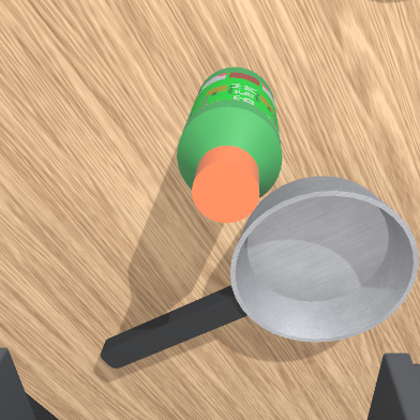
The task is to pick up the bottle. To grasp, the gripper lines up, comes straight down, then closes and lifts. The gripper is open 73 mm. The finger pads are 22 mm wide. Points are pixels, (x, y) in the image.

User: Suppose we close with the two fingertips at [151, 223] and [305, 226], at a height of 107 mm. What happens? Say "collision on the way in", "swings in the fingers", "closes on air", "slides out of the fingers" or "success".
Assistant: slides out of the fingers
